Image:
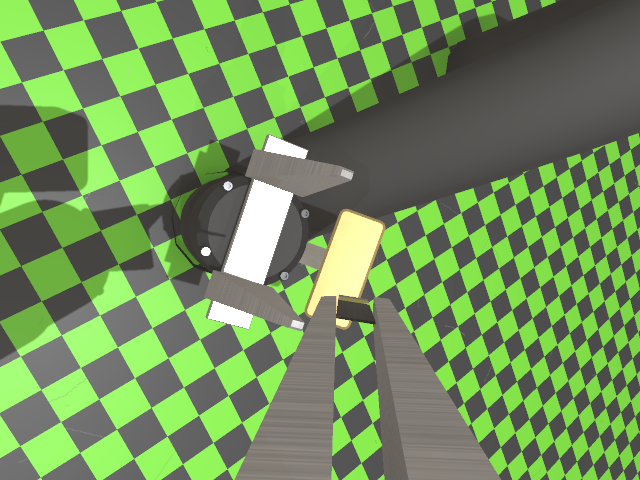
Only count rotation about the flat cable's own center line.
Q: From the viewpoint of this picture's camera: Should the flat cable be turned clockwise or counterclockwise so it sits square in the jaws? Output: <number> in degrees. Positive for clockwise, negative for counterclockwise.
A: -7
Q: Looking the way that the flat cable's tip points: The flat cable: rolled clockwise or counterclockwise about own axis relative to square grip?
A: clockwise
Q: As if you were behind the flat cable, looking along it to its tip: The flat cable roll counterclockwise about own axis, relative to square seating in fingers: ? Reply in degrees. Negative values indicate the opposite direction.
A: -7
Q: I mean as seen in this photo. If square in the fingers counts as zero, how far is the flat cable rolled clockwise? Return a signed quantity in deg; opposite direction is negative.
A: 7
